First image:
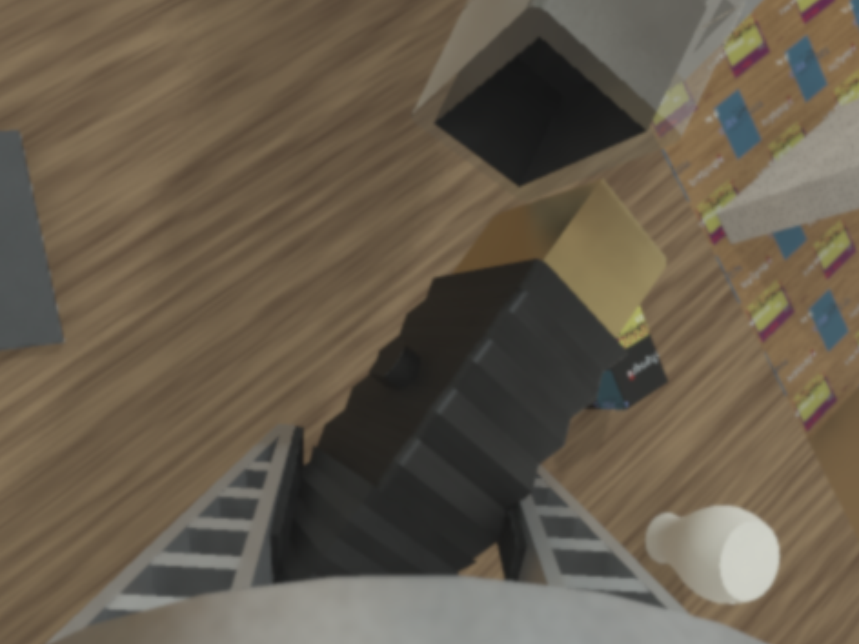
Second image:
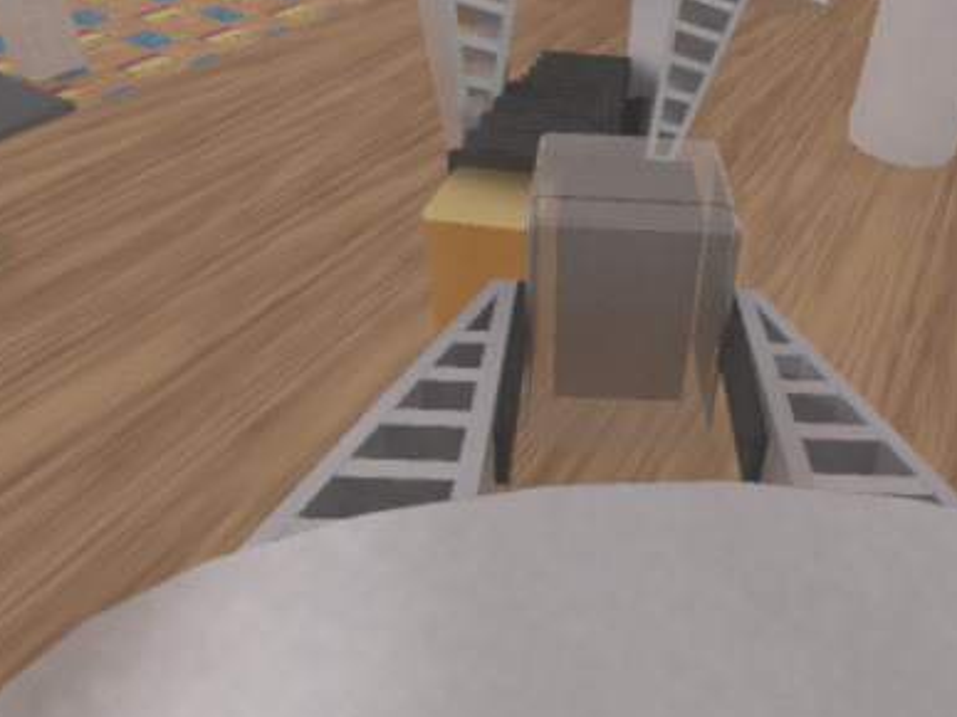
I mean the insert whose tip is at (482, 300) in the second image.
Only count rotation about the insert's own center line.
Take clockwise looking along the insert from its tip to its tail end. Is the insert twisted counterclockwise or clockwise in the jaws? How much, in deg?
counterclockwise, 24°
